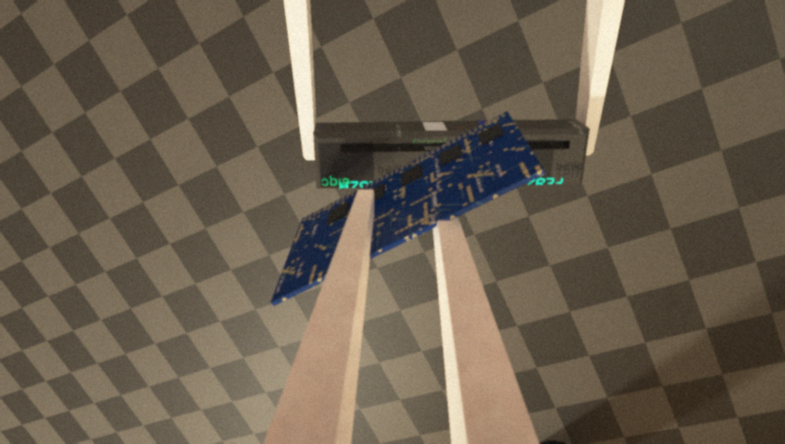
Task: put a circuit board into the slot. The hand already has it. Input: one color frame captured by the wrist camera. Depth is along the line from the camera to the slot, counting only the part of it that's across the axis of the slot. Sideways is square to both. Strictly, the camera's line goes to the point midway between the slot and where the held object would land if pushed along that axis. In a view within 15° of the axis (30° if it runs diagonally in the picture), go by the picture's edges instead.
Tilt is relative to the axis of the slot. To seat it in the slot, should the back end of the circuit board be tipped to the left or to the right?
right
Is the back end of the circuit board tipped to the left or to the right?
left
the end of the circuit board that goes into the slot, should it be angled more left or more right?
left
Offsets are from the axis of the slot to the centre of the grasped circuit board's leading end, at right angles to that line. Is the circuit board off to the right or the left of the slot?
It's off to the left.
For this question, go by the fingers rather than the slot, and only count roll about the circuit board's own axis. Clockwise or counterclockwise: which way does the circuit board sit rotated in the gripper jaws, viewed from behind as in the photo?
Counterclockwise
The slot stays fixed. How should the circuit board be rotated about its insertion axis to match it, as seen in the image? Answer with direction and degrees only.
clockwise 30 degrees
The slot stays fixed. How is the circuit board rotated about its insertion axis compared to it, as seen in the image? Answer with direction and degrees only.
counterclockwise 30 degrees
